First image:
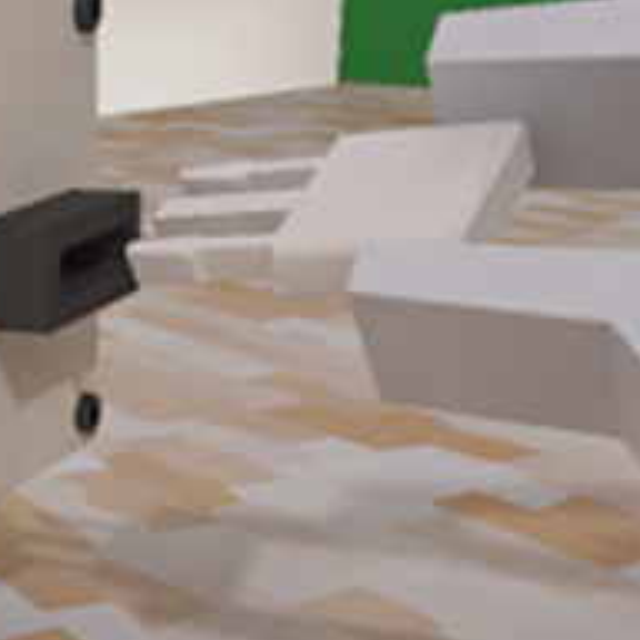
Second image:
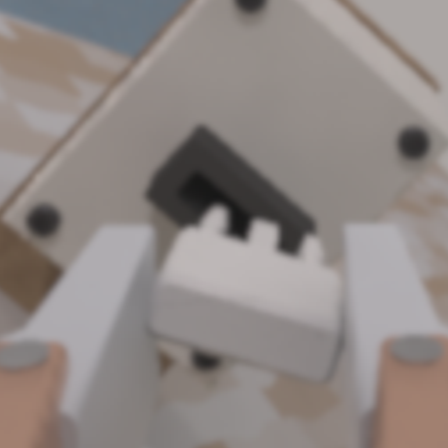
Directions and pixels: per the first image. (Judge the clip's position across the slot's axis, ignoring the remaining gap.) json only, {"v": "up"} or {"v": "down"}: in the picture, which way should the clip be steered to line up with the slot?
{"v": "down"}
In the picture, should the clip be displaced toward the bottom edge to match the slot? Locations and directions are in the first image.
Yes
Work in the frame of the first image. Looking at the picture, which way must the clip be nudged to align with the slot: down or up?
Down
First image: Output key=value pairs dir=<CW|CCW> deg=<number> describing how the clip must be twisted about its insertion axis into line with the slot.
dir=CW deg=25.3
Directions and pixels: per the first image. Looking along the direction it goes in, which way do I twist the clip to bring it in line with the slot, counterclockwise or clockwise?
Twist it 25.3° clockwise.
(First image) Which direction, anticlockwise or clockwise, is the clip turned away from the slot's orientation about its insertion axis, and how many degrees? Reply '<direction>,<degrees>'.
anticlockwise,25.3
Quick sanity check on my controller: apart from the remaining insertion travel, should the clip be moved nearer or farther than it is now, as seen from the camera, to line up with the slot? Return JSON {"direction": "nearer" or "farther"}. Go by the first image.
{"direction": "nearer"}
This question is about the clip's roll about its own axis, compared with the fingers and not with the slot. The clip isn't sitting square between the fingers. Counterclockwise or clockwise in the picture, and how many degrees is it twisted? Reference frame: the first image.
Clockwise, 17.8°
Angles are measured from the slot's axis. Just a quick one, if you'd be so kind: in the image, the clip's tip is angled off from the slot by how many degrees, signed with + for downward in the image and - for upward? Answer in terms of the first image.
+4.5°
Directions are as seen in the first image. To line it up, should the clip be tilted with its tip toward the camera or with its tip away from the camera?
Tilt it 6.1° with its tip toward the camera.
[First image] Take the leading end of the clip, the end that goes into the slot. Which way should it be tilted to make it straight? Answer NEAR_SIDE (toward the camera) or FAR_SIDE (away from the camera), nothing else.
NEAR_SIDE
